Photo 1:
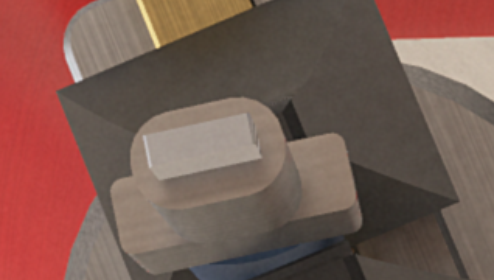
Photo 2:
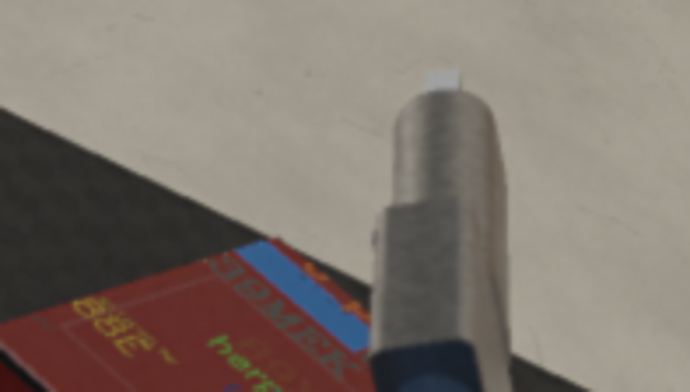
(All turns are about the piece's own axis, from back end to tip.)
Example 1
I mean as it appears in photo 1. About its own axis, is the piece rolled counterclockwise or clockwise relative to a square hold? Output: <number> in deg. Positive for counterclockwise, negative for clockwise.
-10.6

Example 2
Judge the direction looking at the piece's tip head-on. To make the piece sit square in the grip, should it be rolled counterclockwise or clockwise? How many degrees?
Counterclockwise, 10.6 deg

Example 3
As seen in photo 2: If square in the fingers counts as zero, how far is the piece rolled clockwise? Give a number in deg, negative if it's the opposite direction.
-10.6
